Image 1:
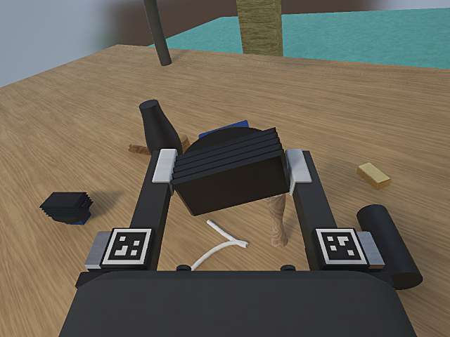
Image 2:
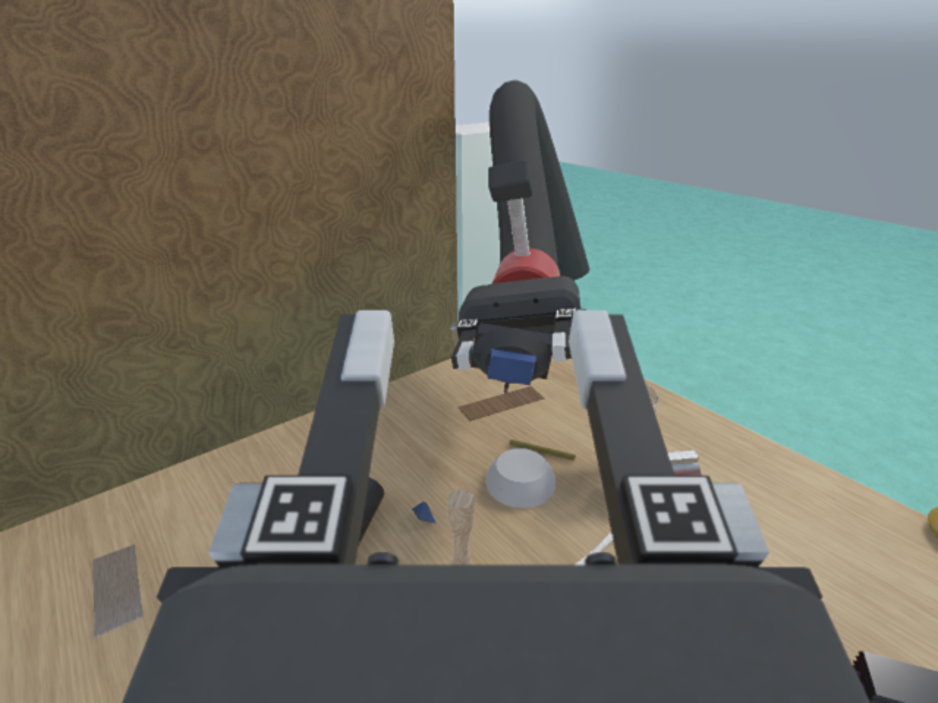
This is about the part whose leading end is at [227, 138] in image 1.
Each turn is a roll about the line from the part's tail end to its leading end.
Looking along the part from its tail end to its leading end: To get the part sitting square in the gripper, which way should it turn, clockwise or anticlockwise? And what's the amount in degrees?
18° clockwise

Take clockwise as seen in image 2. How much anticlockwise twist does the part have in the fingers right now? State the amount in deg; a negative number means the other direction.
-18

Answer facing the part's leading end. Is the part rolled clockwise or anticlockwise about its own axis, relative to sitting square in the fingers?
Clockwise
